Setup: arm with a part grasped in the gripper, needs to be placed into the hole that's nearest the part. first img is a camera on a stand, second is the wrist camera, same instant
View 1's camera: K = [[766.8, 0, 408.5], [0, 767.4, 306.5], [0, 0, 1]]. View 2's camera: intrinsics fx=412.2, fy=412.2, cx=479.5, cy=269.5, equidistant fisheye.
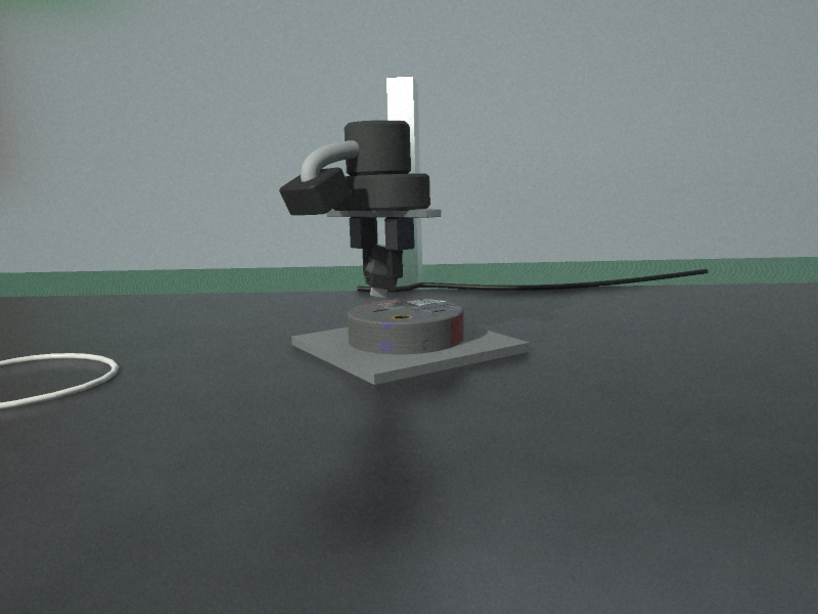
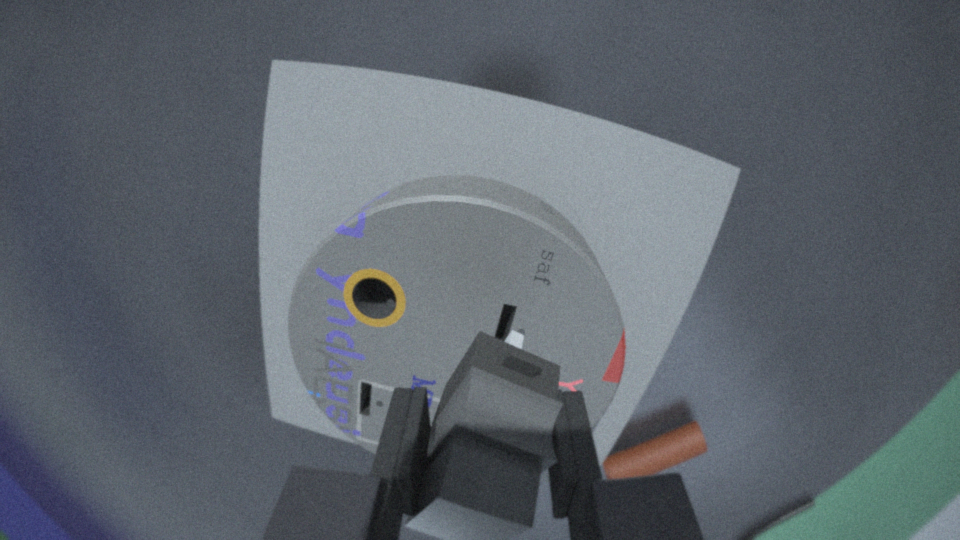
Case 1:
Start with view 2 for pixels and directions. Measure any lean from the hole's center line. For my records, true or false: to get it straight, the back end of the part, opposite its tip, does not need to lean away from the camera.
True

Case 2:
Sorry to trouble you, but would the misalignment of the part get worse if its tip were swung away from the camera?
No

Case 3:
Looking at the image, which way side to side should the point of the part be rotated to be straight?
Left

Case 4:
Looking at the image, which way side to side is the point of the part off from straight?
Right

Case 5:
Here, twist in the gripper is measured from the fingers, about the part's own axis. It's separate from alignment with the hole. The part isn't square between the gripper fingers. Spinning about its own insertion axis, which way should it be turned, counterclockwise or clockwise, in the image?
counterclockwise

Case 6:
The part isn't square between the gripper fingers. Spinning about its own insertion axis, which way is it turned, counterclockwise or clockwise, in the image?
clockwise

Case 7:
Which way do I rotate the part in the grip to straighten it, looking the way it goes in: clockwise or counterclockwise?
counterclockwise

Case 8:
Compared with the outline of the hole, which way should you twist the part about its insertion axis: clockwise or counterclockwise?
Twist it counterclockwise.

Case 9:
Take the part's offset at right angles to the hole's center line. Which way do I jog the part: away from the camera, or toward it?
away

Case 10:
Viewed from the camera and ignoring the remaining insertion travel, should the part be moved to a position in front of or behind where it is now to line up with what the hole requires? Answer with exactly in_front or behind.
behind

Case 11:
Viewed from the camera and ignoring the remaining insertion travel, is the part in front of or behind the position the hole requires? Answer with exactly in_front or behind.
in_front
